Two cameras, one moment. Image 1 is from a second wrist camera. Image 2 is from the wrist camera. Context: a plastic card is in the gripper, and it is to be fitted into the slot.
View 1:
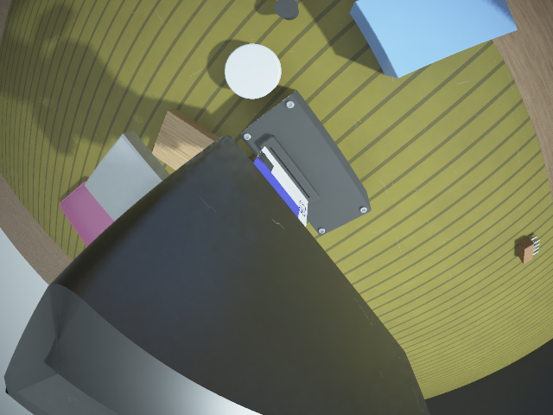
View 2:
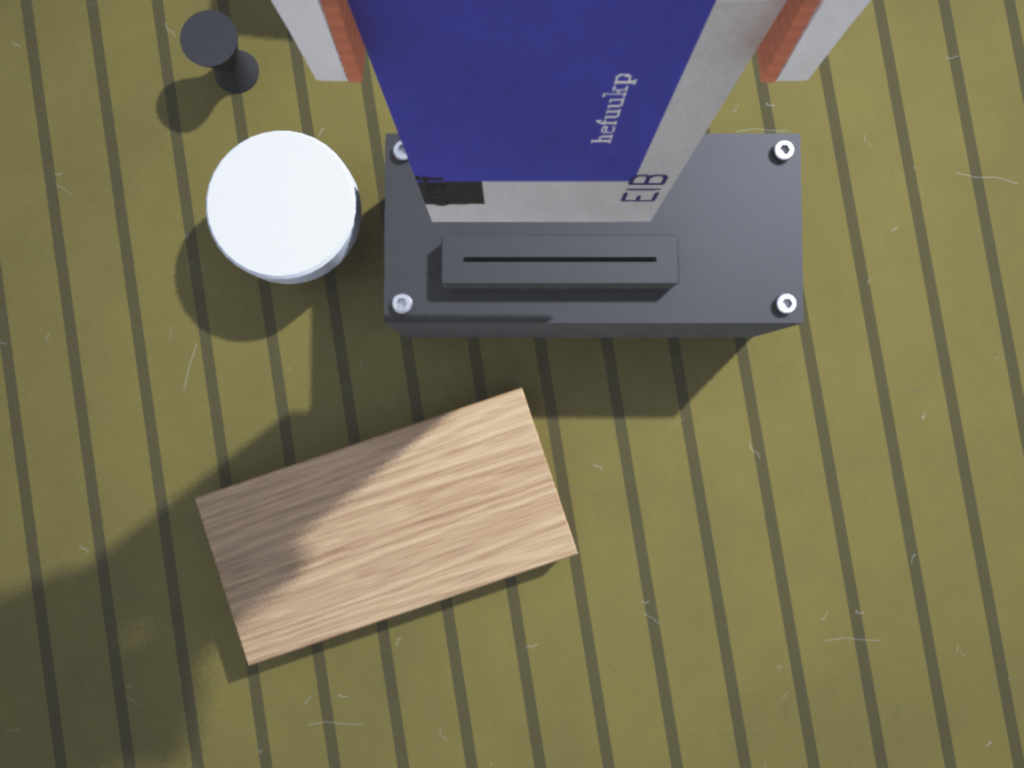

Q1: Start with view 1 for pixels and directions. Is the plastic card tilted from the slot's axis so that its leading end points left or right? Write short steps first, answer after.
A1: Leading end at (286, 174)
30 mm back along its center line: (281, 192)
If it were straight, that would be at (279, 194)
The difference has a component of 1.4 px right
At about 1.56 px/mm, that's 1.4 / 1.56 = 0.9 mm
Its tail end leans asin(0.9 / 30) = 2° that way, so its leading end points left
=> left
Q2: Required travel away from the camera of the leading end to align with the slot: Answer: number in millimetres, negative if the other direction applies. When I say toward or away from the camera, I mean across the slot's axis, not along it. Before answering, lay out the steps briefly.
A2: View 1: leading end at (286, 174), slot at (290, 173)
View 2: leading end at (541, 220), slot at (560, 259)
Let g be the gap along the axis, d the offset away from view 1's camera, and s the offset to the right in view 1
s ≈ -2.3 mm
In view 1 it looks 1.9 mm out along the axis: 0.43 g + 0.9 d + 0.01 s = 1.9
In view 2 it looks 7.5 mm out along the axis: 0.25 g - 0.57 d + 0.79 s = 7.5
Solving: g = 20.2 mm, d = -7.5 mm
=> 7.5
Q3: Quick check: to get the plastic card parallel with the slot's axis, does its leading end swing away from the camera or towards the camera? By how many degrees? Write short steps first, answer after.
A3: Leading end at (286, 174)
30 mm back along its center line: (281, 192)
If it were straight, that would be at (279, 194)
The difference has a component of 2.1 px towards the camera
At about 1.35 px/mm, that's 2.1 / 1.35 = 1.6 mm
Its tail end leans asin(1.6 / 30) = 3° that way, so its leading end points away from the camera
=> 3° towards
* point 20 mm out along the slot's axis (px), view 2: (566, 239)
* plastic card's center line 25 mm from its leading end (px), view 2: (546, 175)
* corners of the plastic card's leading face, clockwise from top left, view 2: (438, 218), (644, 218), (644, 221), (437, 222)
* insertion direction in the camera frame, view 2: [0.00, 0.03, 1.00]
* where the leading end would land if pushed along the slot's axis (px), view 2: (537, 242)
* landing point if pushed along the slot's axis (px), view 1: (290, 164)
